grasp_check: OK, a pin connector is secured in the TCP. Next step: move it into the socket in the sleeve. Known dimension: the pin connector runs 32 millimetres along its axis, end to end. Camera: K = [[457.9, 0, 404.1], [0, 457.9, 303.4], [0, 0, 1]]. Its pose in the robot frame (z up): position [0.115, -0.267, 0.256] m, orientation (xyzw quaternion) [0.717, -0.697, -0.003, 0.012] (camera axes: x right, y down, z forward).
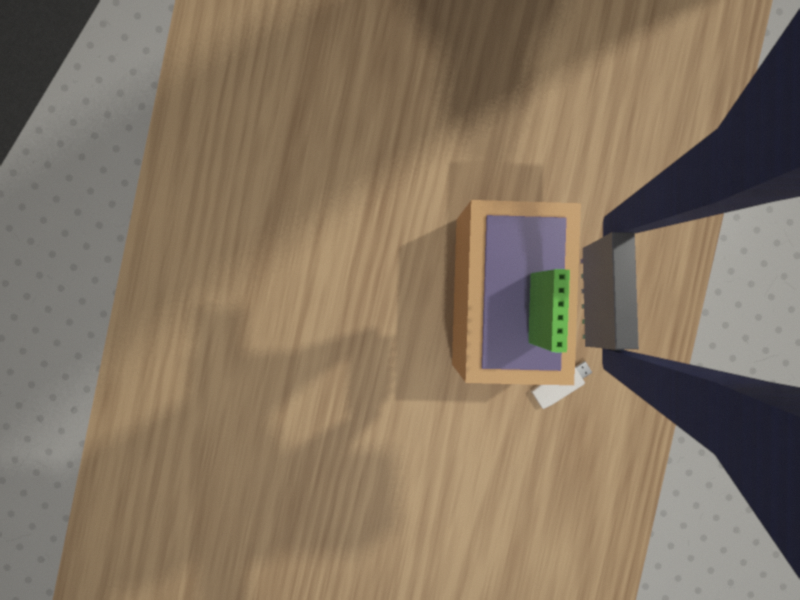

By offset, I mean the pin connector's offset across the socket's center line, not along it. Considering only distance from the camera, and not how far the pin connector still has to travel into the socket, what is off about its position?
It is too far from the camera

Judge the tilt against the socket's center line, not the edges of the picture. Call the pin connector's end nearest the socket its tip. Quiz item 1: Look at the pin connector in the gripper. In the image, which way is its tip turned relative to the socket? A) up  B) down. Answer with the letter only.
B

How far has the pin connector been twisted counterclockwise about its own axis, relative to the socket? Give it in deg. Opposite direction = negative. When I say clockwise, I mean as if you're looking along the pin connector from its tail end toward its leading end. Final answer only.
1.9

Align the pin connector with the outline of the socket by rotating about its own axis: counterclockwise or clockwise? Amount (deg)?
1.9° clockwise

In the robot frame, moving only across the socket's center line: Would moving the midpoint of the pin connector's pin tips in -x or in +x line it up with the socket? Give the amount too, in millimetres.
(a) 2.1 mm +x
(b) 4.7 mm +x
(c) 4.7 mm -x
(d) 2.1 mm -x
c

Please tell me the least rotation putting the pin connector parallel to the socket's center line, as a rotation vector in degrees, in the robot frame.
[3, -5, 0]

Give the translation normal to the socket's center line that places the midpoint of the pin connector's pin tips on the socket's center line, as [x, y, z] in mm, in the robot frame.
[-4.7, 1.3, 0.0]

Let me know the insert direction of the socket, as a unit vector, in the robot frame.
[0.00, 0.00, -1.00]

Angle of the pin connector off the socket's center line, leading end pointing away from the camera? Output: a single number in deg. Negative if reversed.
3.5

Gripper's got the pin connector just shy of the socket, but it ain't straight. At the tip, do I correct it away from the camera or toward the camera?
Toward

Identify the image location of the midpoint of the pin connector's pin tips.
(583,298)

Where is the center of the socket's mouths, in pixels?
(560,310)

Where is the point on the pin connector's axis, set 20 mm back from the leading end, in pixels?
(607,294)

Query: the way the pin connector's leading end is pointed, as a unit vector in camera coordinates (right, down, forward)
[0.04, 0.06, 1.00]

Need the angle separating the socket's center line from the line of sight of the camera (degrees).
19.7

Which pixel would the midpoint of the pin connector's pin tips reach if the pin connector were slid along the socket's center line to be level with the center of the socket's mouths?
(564,298)
